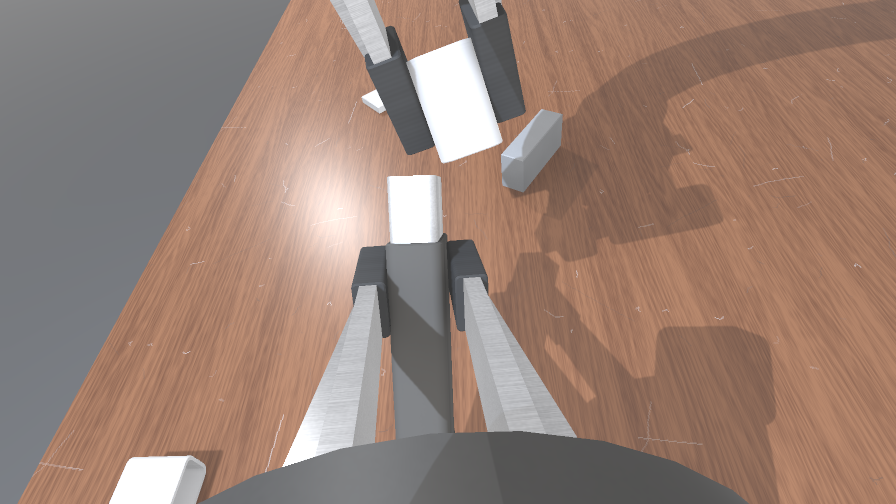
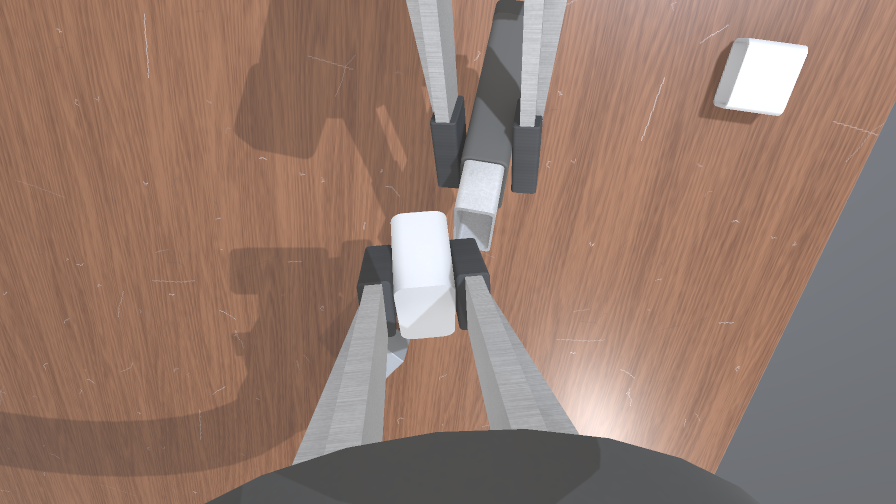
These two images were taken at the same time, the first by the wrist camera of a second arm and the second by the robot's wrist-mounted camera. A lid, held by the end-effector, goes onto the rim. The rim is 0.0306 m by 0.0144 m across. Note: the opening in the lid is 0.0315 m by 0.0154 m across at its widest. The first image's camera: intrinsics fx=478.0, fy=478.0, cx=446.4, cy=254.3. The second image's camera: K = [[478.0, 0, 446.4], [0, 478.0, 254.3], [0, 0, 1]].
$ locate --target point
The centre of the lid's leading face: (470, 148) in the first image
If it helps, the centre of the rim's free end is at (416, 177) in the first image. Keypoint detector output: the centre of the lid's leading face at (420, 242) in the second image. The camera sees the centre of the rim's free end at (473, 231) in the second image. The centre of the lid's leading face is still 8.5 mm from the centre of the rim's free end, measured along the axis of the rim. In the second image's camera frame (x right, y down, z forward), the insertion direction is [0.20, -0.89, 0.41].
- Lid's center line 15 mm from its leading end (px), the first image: (455, 101)
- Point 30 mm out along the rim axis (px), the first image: (412, 80)
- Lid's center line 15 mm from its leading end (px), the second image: (423, 277)
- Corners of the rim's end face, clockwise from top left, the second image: (454, 206), (496, 213), (489, 252), (453, 245)
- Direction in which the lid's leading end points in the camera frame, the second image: [-0.10, -0.81, 0.57]
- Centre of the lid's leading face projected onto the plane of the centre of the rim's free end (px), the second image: (425, 222)
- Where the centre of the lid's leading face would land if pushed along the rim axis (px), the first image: (471, 175)
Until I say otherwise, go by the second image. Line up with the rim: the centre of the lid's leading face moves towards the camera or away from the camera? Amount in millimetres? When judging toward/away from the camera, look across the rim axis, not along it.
2 mm towards
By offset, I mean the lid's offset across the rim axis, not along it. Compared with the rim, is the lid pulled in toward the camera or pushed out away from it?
Pushed out
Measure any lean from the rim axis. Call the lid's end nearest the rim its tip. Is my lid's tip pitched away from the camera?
Yes.
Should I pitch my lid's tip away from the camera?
No.
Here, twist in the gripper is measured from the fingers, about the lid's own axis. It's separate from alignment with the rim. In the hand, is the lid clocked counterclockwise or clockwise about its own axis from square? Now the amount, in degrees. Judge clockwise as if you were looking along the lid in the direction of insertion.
0°
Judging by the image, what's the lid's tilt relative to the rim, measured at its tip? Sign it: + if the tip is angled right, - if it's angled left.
-16°
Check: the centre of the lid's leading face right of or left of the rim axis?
Left
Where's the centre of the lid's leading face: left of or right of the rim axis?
Left
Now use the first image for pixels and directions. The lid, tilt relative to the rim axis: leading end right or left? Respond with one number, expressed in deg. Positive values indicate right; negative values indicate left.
18
